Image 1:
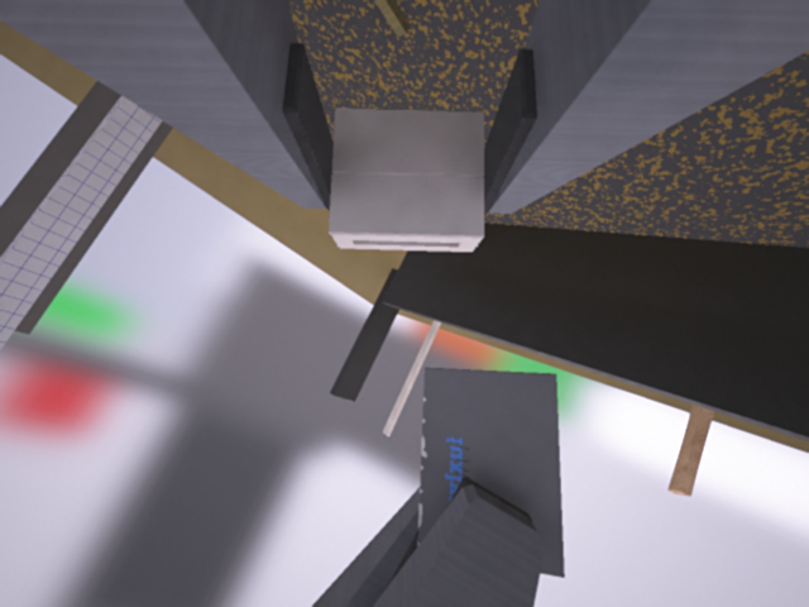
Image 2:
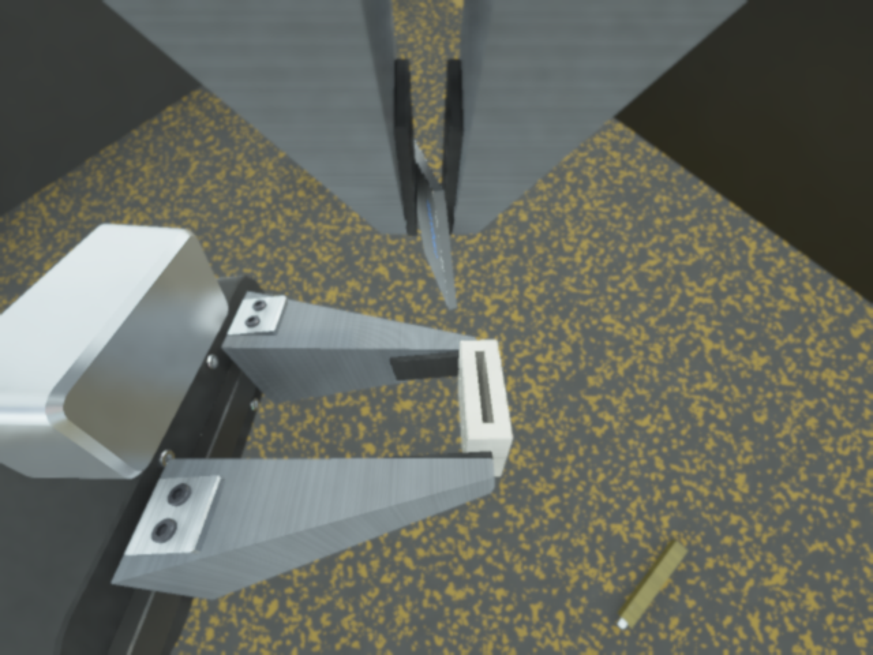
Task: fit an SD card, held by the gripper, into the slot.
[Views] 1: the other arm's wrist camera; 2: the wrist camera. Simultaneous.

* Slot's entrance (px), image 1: [406, 243]
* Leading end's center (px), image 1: [487, 370]
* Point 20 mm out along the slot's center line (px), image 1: [404, 328]
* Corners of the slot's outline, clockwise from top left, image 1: [351, 240], [461, 243], [458, 247], [353, 244]
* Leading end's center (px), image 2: [439, 278]
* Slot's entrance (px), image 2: [483, 384]
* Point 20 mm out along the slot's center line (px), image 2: [489, 342]
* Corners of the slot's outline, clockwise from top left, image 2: [474, 350], [485, 350], [494, 423], [482, 423]
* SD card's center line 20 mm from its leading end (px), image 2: [430, 214]
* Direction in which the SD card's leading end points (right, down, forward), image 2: [0.12, 0.63, 0.77]
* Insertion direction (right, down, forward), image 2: [0.02, 0.66, 0.75]
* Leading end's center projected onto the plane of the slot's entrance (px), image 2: [441, 343]
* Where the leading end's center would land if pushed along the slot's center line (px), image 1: [487, 228]
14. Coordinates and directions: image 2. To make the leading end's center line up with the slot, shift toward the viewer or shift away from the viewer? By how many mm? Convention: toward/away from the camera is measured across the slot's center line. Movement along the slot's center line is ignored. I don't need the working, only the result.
14.8 mm toward
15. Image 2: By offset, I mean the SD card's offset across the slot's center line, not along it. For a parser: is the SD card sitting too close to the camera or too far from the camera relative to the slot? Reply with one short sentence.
It is too far from the camera.
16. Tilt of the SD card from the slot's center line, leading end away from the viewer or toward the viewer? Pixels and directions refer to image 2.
Away
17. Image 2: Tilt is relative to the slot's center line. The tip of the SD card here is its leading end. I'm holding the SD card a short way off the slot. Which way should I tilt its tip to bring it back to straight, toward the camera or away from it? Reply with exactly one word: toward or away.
toward
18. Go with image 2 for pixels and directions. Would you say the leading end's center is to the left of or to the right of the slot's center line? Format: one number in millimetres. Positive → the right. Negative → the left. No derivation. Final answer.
-13.9
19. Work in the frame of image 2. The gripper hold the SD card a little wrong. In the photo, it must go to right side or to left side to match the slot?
Right side
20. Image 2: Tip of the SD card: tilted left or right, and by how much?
Right by 5.2°
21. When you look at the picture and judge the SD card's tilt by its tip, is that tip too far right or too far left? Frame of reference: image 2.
The tip is too far right.
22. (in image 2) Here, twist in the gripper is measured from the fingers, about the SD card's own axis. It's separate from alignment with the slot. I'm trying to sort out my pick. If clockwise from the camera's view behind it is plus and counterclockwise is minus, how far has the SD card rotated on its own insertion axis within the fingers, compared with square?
-14.9°
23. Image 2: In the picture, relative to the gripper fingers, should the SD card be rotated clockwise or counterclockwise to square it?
It should be rotated clockwise.
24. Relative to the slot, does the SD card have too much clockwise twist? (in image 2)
No.
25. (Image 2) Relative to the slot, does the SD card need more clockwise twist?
Yes.
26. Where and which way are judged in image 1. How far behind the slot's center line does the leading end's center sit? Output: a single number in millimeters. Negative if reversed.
-10.4
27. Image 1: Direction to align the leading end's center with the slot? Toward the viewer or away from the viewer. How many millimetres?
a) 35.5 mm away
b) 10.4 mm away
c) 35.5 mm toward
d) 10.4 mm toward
b
